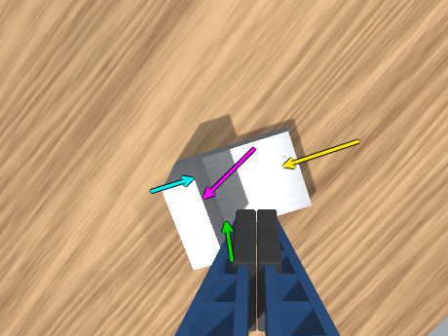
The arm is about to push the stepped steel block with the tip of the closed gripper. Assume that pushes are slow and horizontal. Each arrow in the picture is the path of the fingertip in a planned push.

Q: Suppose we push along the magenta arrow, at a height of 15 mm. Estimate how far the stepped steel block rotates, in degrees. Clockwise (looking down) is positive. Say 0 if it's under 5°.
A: -24
